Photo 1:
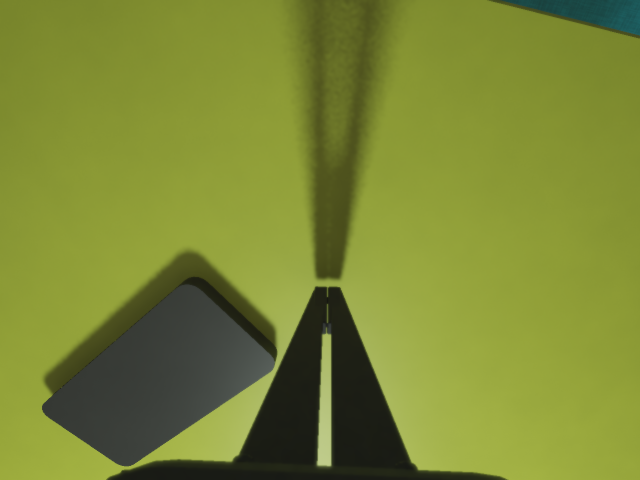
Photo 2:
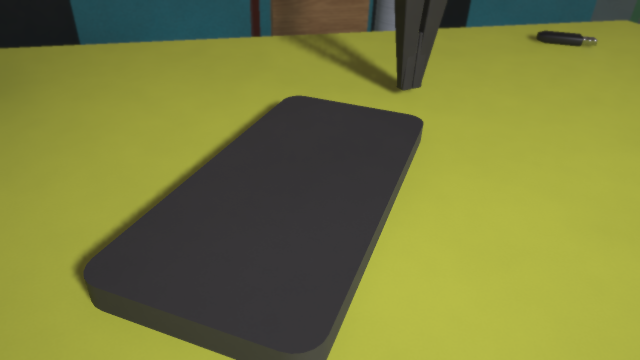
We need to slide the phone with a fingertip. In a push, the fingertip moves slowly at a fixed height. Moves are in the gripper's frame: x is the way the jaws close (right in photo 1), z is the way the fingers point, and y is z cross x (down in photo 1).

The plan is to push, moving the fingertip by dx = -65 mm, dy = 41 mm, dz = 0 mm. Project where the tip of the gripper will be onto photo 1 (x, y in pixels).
(223, 346)

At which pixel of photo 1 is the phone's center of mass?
(156, 382)

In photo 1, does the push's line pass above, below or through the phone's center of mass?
Through it

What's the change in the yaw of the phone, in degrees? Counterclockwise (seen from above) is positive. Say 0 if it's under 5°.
0
